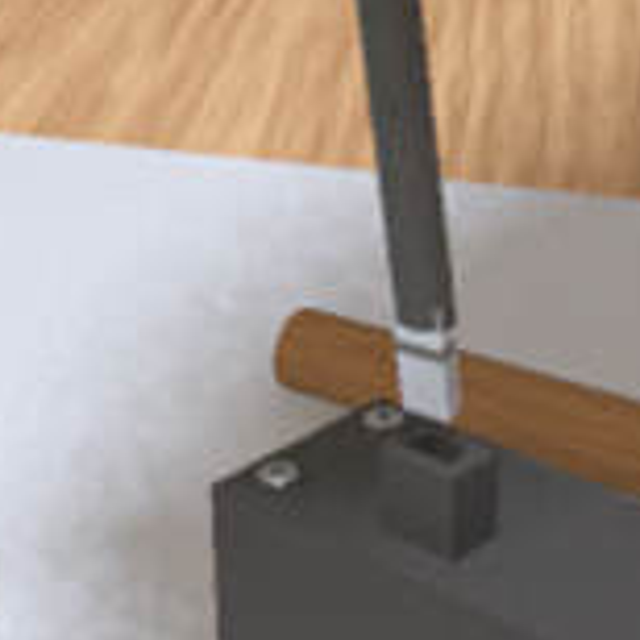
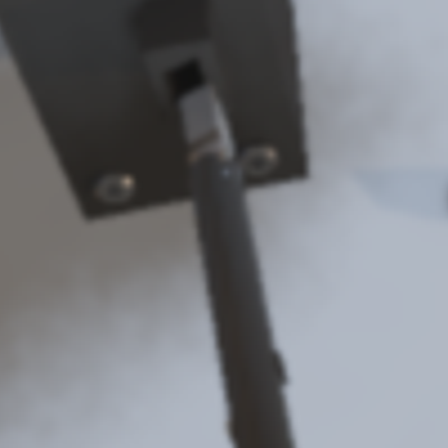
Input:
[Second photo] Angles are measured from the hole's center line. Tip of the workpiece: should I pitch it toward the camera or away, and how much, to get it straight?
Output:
Away, 2°
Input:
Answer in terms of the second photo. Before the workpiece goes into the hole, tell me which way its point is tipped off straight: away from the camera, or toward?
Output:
Toward
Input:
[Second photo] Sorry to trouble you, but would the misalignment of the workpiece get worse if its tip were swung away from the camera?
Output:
No
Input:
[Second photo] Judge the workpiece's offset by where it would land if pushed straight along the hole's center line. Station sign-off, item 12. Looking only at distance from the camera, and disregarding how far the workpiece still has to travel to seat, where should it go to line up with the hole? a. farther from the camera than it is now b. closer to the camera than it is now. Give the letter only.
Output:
a
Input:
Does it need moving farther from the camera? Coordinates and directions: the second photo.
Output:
Yes.
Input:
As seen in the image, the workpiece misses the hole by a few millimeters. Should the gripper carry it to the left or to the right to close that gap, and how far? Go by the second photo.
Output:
To the left, 1.6 mm
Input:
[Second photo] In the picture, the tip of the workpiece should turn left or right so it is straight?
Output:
right
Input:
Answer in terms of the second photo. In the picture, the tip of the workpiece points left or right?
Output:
left
